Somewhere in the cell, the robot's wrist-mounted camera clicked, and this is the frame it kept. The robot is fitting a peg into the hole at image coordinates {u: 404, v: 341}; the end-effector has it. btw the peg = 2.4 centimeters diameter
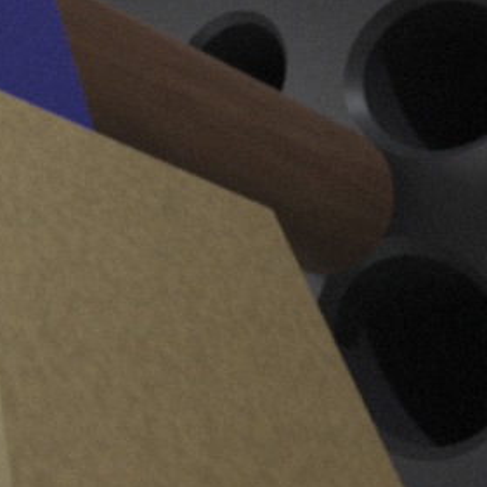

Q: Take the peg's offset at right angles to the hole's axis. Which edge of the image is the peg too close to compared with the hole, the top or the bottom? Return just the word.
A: top
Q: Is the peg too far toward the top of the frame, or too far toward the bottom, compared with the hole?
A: Too far toward the top
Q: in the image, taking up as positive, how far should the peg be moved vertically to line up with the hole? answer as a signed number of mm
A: -15.0 mm
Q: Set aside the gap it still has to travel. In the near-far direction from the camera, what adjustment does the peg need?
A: Move it nearer the camera.
